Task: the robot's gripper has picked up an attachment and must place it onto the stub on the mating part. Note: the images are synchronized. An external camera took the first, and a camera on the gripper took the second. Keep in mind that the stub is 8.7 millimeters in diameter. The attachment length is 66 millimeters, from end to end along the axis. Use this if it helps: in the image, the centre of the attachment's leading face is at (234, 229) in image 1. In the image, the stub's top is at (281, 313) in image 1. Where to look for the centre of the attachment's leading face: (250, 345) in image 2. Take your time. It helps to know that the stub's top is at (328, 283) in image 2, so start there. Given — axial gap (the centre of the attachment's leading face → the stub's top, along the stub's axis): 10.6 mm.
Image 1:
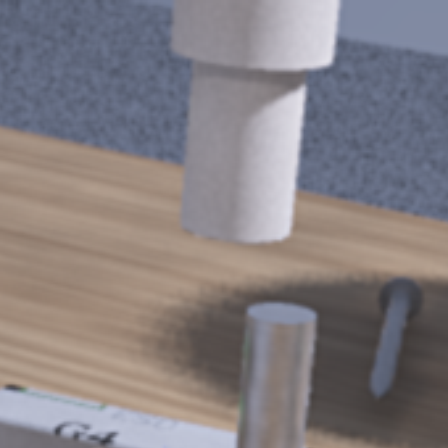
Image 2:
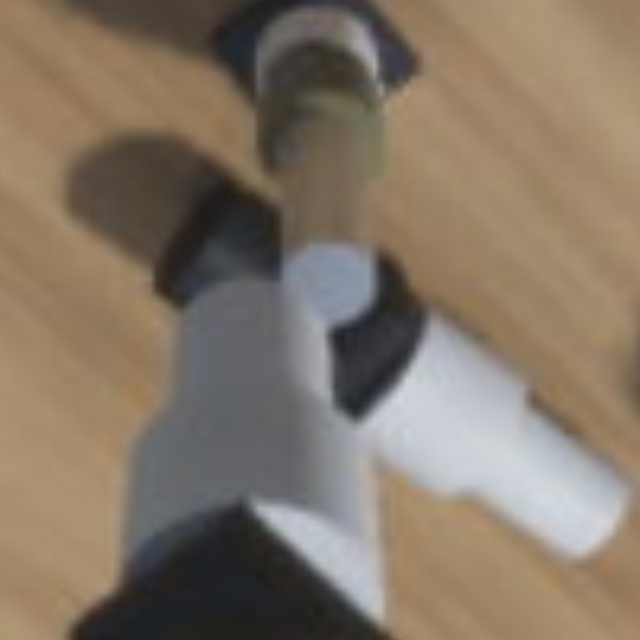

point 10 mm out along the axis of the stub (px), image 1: (289, 234)
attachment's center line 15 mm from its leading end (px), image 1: (246, 104)
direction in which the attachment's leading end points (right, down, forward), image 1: [-0.07, 0.89, 0.45]
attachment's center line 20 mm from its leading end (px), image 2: (250, 475)
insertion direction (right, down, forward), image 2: [0.05, -0.52, 0.85]
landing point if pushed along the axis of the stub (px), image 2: (251, 286)
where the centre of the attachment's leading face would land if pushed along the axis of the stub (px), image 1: (227, 314)
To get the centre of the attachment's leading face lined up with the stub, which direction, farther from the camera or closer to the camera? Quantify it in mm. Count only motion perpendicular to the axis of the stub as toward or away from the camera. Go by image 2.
0 mm
